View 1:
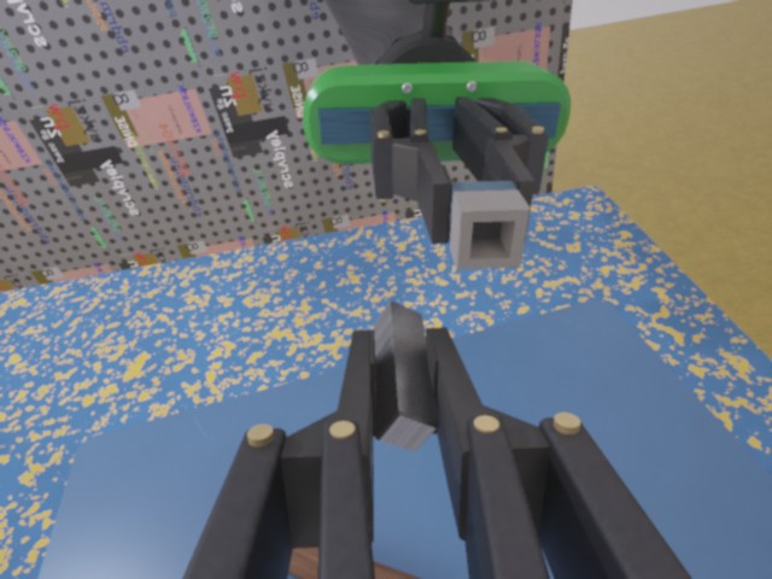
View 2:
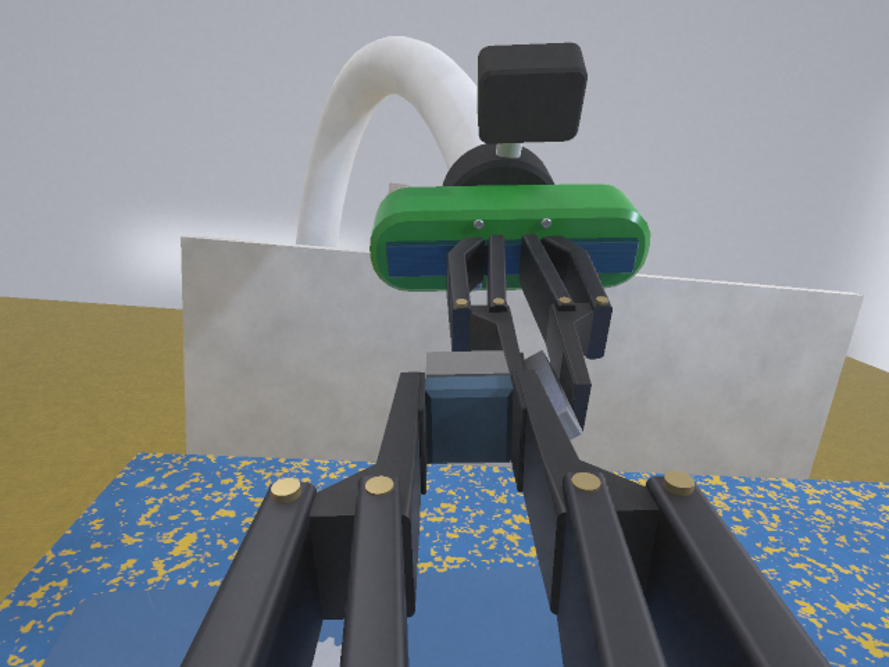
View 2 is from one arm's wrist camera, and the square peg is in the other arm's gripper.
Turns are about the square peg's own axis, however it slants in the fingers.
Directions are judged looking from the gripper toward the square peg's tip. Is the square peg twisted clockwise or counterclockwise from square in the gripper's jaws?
Clockwise
